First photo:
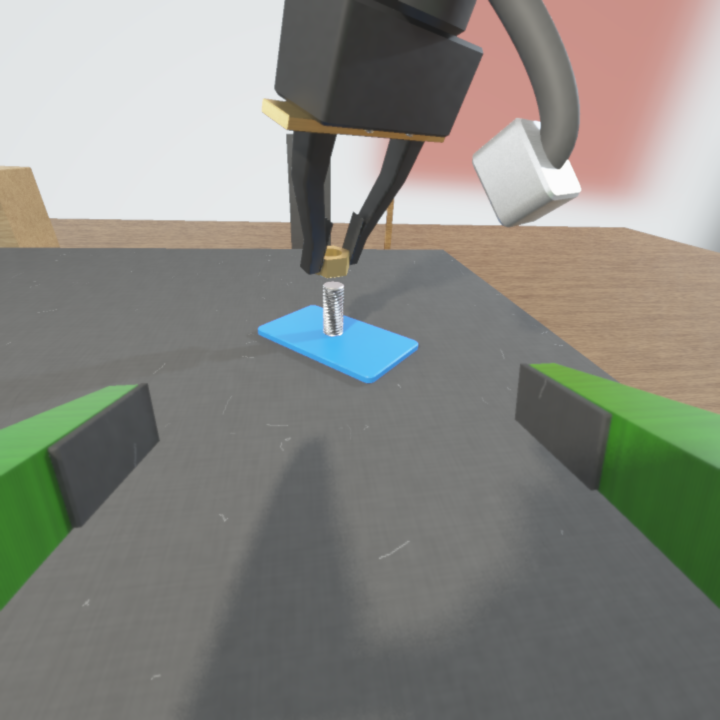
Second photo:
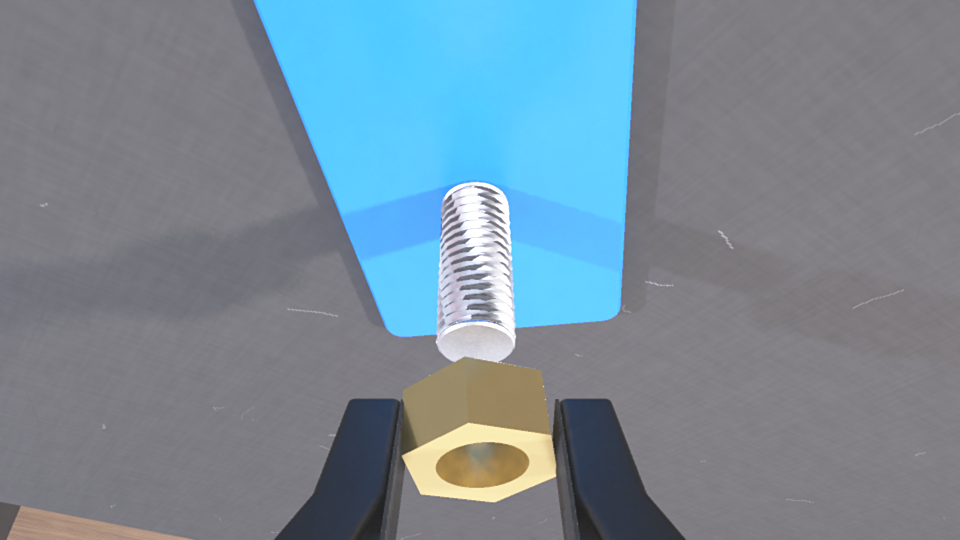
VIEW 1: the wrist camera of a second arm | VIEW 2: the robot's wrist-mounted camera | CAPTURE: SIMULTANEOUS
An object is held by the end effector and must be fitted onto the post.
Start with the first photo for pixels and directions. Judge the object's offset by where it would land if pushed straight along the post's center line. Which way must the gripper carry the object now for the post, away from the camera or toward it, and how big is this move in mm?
Toward the camera, 2.3 mm.
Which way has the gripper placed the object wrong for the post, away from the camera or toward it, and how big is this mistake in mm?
Away from the camera, 2.3 mm.
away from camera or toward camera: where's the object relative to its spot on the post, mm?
away from camera, 2.3 mm
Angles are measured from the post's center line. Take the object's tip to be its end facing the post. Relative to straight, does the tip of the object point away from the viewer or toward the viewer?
away
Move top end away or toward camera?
away
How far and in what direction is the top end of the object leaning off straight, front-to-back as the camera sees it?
5° toward the camera
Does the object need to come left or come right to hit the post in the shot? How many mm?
Right, 2.4 mm
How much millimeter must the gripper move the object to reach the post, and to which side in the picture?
2.4 mm to the right
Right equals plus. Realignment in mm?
2.4 mm
